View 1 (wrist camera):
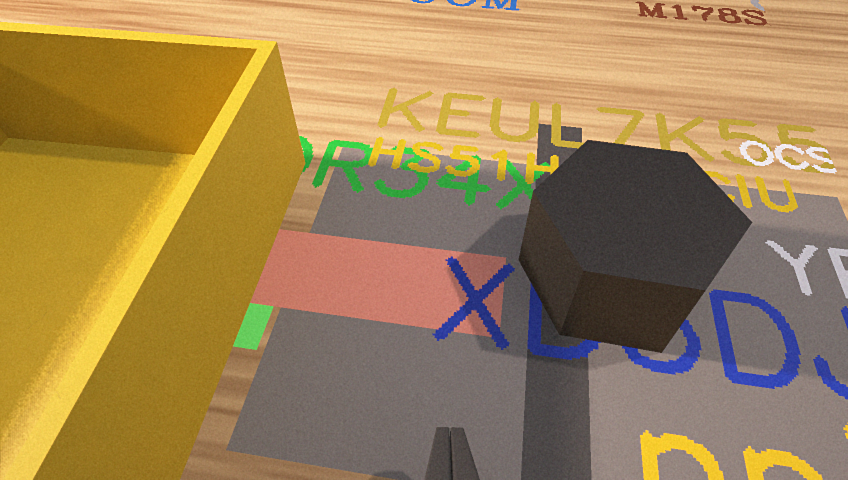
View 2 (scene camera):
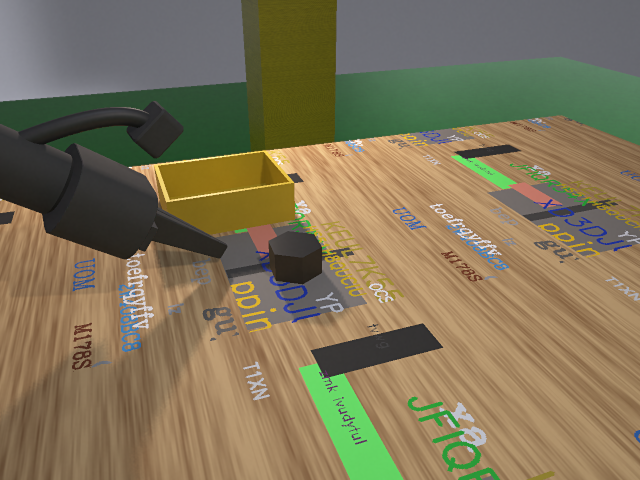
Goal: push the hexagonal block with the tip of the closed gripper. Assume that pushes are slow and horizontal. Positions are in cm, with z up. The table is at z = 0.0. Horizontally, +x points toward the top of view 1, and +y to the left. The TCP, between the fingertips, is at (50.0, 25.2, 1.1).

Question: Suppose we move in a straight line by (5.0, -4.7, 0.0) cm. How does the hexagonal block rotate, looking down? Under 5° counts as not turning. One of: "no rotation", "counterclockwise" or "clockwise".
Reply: no rotation

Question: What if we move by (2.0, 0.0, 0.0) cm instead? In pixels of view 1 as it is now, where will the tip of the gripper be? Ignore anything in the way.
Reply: (446, 365)

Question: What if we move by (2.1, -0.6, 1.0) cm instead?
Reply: (475, 337)
